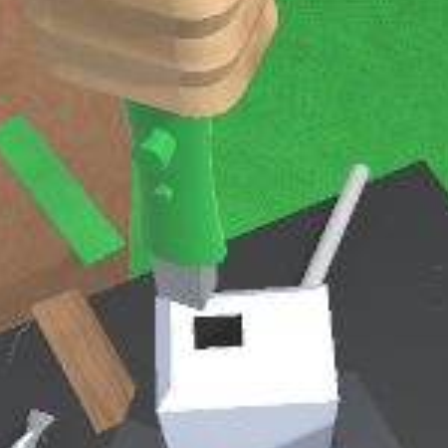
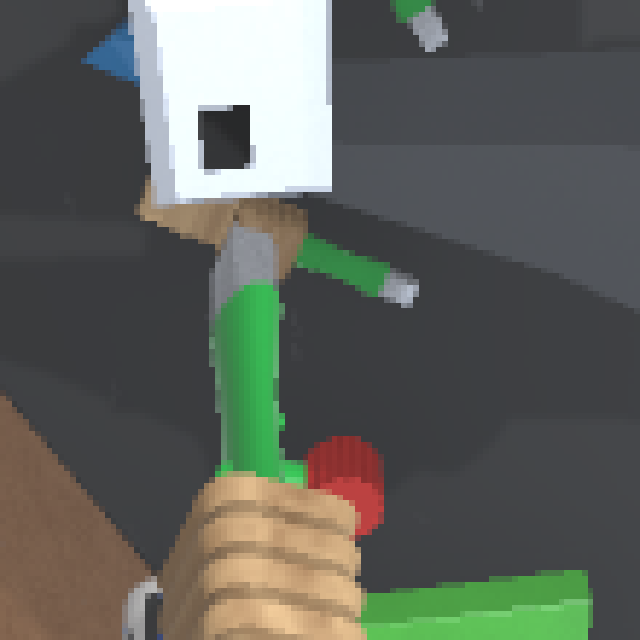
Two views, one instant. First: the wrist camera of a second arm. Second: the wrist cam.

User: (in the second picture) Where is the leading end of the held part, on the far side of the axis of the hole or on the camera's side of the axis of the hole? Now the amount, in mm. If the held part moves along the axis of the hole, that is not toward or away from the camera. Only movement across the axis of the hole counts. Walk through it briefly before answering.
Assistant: The second picture: tip at (242, 254), hole at (225, 138)
The first picture: tip at (187, 290), hole at (218, 331)
Let g be the gap along the axis, d the offset away from the second picture's camera, and s the offset to the right in the second picture
s ≈ 1.4 mm
In the second picture it looks 9.1 mm out along the axis: 0.6 g + 0.8 d - 0.01 s = 9.1
In the first picture it looks -2.9 mm across the axis (right is positive): -0.99 d - 0.12 s = -2.9
Solving: g = 11.5 mm, d = 2.8 mm
Answer: far side, 2.8 mm

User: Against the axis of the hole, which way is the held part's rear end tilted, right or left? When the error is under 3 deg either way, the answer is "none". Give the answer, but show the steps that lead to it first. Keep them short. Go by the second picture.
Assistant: Tip at (242, 254)
30 mm back along its center line: (253, 511)
If it were straight, that would be at (246, 520)
The difference has a component of 6.7 px right
At about 12.48 px/mm, that's 6.7 / 12.48 = 0.5 mm
Its rear end leans asin(0.5 / 30) = 1° that way, so its tip points left
Answer: none

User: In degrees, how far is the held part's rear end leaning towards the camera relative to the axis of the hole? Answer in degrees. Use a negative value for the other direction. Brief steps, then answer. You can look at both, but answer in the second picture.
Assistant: Tip at (242, 254)
30 mm back along its center line: (253, 511)
If it were straight, that would be at (246, 520)
The difference has a component of 8.2 px towards the camera
At about 8.54 px/mm, that's 8.2 / 8.54 = 1.0 mm
Its rear end leans asin(1.0 / 30) = 2° that way, so its tip points away from the camera
Answer: +2

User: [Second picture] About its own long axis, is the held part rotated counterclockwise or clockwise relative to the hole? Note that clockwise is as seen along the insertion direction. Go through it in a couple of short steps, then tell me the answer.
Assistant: Across its tip, its midline runs from (221, 248) to (262, 259)
Matched to the hole, that would run from (220, 256) to (264, 251)
So it's rolled about 25° clockwise
Answer: clockwise

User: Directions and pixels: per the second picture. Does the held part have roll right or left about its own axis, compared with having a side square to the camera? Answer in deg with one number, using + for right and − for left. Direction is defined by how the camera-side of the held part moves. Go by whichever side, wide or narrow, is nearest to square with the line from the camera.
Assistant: +23
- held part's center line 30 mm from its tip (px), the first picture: (163, 79)
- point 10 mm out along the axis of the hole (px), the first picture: (212, 286)
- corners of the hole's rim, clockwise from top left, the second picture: (196, 109), (248, 104), (253, 166), (202, 171)
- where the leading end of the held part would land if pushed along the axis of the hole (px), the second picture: (241, 164)
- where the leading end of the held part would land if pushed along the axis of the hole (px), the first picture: (196, 341)
